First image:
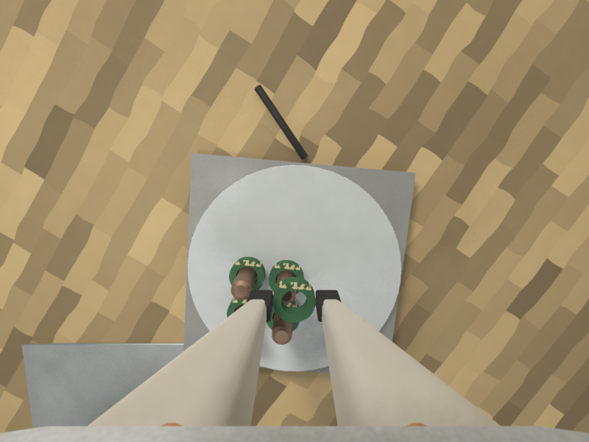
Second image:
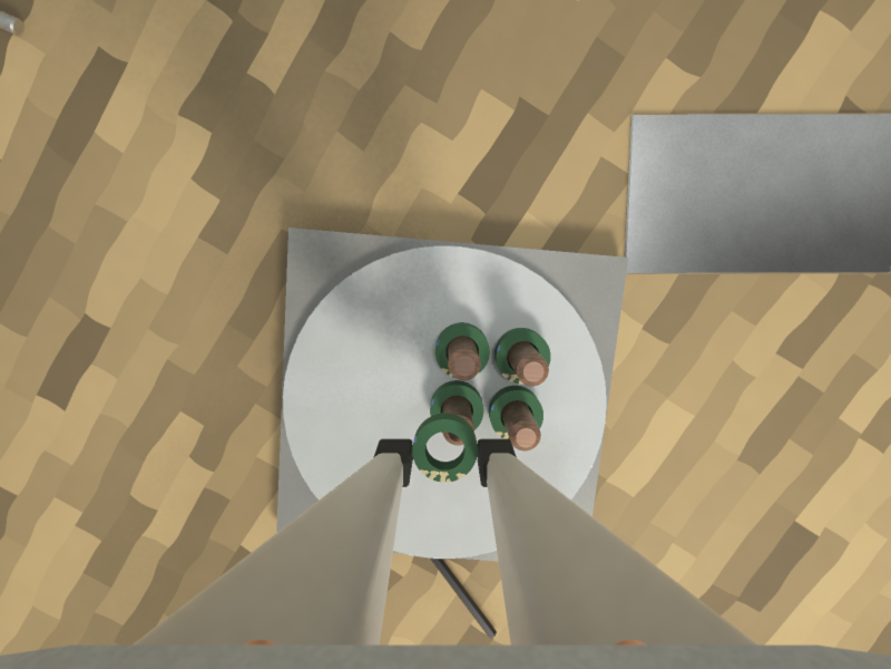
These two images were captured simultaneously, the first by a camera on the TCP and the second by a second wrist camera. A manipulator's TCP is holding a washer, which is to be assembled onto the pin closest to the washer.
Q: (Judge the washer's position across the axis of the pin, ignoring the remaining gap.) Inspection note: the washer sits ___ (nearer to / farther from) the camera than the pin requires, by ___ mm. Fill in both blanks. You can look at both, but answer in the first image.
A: Nearer to, 2 mm
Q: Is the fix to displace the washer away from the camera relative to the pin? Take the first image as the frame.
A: Yes
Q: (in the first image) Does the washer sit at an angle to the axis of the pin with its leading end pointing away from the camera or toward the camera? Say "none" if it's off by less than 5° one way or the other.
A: none
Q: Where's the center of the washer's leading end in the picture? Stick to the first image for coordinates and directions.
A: [294, 296]
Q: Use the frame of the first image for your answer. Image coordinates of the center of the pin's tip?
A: [285, 295]
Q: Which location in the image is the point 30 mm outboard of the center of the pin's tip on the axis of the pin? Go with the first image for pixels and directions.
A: [283, 324]
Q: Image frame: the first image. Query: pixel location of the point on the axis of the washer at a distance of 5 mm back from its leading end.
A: [294, 300]
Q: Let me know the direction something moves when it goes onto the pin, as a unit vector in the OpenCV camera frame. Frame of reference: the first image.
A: [0.00, -0.16, 0.99]
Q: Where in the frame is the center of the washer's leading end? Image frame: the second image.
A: [445, 443]
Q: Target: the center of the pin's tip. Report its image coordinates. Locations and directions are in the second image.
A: [458, 432]
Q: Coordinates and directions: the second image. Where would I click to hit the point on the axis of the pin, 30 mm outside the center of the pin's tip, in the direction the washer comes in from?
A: [461, 474]
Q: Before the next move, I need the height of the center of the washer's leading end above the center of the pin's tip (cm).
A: 0.5 cm
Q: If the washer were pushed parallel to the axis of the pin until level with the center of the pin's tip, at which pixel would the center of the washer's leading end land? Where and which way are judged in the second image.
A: [445, 437]
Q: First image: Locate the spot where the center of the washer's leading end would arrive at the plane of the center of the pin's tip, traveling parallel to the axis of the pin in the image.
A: [294, 292]
